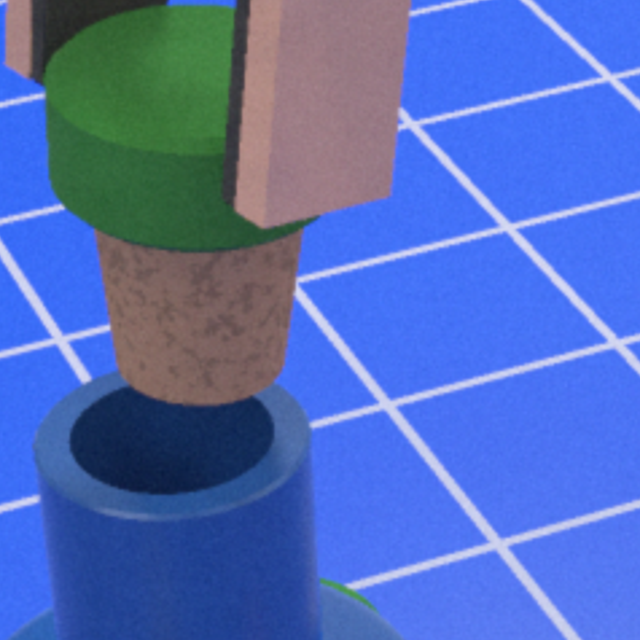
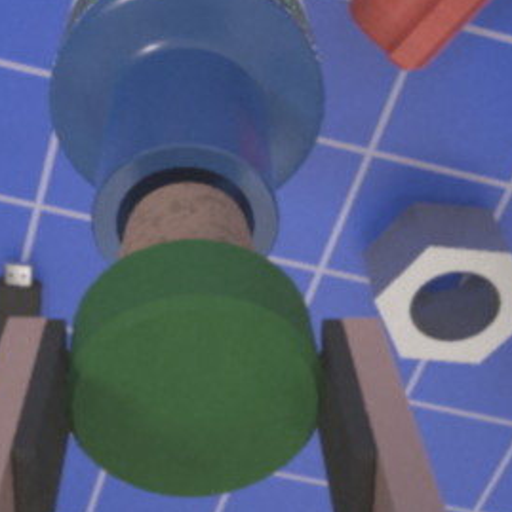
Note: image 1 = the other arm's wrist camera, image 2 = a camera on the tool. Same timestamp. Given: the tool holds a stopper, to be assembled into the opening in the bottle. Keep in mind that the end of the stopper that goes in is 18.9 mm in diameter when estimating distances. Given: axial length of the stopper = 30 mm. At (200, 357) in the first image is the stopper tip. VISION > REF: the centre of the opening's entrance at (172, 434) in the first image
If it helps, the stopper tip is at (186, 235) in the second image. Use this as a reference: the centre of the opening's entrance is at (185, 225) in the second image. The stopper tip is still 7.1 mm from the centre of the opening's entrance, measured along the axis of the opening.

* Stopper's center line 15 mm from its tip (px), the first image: (198, 216)
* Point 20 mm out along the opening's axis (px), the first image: (155, 250)
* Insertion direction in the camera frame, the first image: [0.02, 0.78, 0.62]
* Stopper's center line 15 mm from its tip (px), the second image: (190, 311)
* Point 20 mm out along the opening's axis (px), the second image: (183, 327)
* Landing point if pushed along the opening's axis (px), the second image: (187, 203)
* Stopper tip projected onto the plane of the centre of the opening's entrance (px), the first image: (205, 420)

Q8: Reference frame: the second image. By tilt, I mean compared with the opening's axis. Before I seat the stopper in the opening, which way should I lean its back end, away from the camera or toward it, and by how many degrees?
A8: Away from the camera, by 2 degrees.

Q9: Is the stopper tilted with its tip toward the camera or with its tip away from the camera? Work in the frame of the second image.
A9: It's tilted 2° with its tip away from the camera.

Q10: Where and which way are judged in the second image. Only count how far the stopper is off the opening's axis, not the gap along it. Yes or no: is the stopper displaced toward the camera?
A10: Yes

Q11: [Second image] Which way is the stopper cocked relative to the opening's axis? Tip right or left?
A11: Left

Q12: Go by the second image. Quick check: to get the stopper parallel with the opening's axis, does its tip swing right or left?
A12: Right

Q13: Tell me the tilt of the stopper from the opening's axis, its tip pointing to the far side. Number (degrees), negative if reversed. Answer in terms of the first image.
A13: 0
